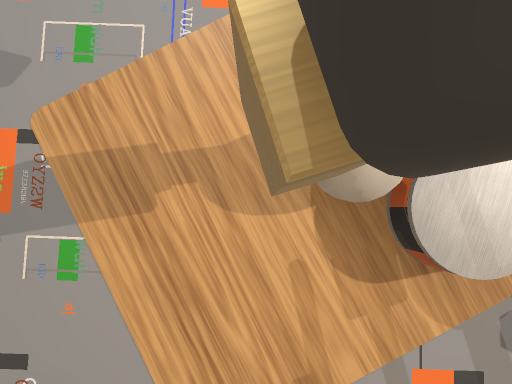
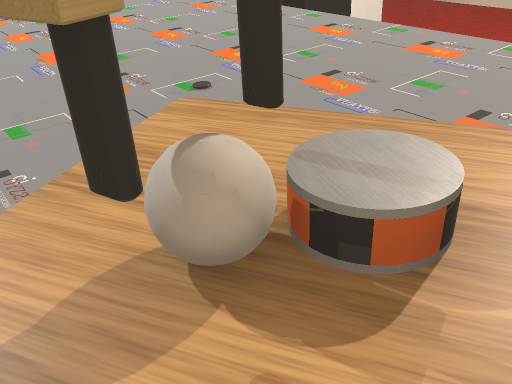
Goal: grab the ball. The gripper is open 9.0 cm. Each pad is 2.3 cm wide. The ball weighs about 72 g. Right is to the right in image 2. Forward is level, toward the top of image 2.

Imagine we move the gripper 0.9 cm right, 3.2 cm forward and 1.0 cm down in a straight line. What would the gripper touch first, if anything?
The ball
